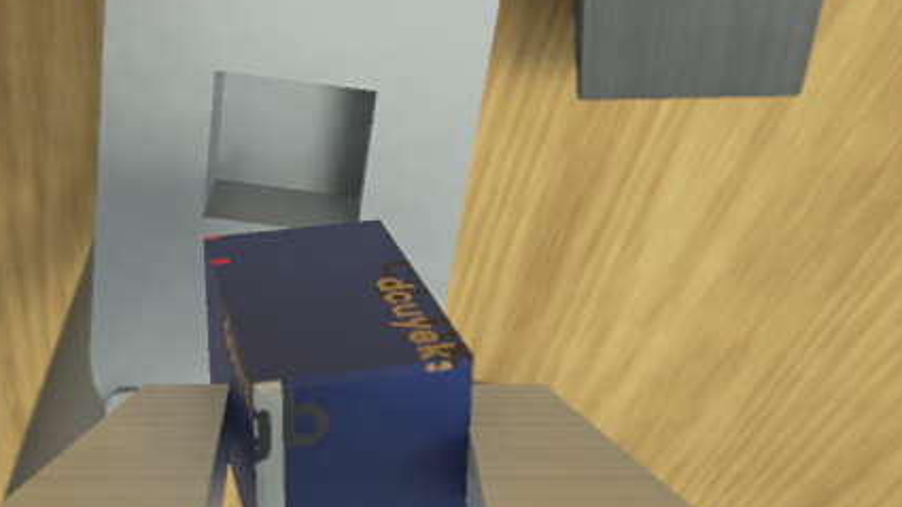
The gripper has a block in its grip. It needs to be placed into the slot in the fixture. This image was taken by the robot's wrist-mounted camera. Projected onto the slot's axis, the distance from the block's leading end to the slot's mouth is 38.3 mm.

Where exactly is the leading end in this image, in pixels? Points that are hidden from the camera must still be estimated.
(293, 305)
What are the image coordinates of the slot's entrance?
(288, 155)
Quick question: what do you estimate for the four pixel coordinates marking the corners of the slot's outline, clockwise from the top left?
(214, 70), (377, 90), (357, 236), (202, 217)
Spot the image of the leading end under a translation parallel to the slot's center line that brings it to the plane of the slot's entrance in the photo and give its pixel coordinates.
(318, 143)
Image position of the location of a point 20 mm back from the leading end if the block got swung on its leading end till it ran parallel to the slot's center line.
(271, 442)
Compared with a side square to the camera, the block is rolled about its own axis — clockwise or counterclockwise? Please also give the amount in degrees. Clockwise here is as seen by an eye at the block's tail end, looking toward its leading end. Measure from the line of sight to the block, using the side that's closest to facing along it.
Clockwise, 21 degrees
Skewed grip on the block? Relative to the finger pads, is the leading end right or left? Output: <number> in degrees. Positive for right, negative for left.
-14
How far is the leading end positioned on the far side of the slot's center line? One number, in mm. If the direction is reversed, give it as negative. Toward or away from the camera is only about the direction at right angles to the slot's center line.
-2.3
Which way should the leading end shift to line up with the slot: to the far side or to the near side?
Far side
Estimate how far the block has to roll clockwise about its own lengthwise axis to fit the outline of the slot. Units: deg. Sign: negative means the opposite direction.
7
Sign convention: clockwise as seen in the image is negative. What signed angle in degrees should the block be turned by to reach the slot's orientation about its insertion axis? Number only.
-7
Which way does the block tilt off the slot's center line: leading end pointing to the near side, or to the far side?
Far side
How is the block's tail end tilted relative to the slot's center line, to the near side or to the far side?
Near side
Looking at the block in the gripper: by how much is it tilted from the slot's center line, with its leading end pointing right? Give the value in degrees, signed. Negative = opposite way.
-16
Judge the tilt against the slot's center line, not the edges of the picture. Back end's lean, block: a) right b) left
a
